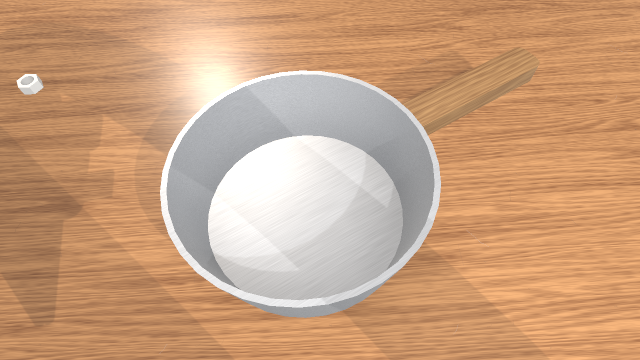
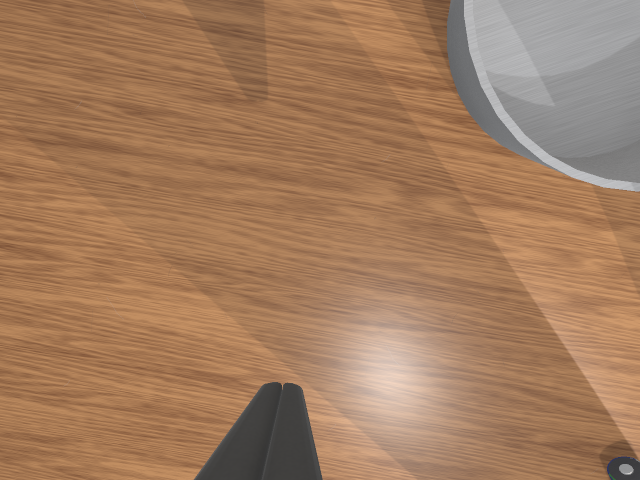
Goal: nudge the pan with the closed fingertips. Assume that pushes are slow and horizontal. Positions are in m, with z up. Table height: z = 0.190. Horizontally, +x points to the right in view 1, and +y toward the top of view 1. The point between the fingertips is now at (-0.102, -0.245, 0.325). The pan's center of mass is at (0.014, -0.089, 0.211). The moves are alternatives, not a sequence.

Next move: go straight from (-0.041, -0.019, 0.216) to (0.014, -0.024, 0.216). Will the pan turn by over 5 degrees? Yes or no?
Yes

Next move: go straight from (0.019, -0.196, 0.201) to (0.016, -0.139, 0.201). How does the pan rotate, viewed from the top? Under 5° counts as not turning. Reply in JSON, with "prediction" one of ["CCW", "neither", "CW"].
{"prediction": "neither"}

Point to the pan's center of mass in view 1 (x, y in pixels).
(312, 195)

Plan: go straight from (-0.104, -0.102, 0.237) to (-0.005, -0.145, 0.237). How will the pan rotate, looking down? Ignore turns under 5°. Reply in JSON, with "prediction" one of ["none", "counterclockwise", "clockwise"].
{"prediction": "counterclockwise"}

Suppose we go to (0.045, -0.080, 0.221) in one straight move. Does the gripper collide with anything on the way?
No

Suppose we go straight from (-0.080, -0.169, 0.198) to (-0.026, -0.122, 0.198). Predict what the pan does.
It slides along with almost no turn.

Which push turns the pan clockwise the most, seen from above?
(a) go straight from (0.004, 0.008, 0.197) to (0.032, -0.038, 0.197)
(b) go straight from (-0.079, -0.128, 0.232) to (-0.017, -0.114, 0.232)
(a)

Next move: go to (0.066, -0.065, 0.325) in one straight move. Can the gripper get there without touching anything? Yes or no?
Yes

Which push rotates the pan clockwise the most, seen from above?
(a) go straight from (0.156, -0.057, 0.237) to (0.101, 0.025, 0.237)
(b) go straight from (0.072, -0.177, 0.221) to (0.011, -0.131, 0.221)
(b)
